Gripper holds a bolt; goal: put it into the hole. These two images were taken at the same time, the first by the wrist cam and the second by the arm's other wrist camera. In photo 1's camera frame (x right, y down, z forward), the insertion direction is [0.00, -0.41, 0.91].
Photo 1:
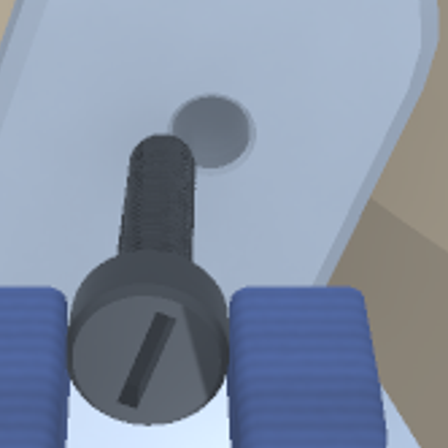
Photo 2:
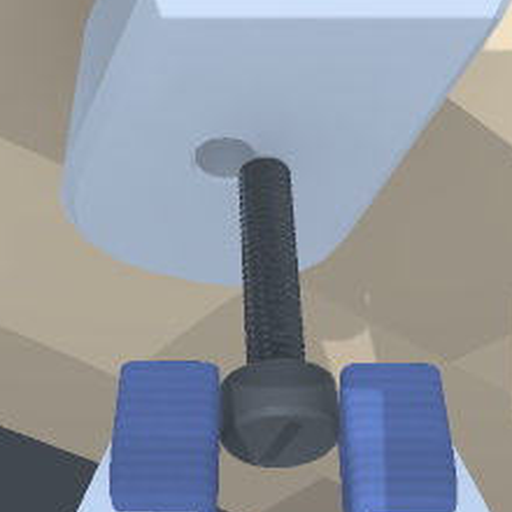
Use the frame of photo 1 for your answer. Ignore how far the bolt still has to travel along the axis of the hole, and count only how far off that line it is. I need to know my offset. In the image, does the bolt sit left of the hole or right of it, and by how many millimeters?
Left of it, 3.8 mm
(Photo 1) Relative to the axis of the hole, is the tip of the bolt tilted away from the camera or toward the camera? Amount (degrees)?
1 deg away
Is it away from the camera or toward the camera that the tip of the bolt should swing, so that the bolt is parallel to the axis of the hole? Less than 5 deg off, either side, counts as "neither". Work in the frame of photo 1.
neither
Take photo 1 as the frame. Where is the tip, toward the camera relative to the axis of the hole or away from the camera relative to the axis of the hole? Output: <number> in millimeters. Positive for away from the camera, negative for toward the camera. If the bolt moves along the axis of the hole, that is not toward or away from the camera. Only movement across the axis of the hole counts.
0.9
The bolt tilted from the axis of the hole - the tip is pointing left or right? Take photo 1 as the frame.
right
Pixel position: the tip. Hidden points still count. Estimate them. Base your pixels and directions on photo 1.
[162, 162]
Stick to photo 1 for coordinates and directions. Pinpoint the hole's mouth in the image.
[211, 135]
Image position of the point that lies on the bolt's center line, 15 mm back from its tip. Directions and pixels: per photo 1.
[154, 259]
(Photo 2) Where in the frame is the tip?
[264, 172]
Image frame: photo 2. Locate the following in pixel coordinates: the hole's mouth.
[225, 161]
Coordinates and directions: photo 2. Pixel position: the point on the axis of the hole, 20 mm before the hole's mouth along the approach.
[221, 343]
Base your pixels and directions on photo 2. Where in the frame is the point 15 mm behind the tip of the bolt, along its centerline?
[272, 309]
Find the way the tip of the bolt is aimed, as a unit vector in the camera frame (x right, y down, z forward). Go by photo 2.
[-0.03, -0.68, 0.73]
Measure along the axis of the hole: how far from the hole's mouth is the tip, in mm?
2.3 mm
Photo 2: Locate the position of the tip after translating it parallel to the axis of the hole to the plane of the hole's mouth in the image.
[264, 153]
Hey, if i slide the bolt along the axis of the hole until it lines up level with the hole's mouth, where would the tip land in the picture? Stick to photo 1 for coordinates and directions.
[162, 149]
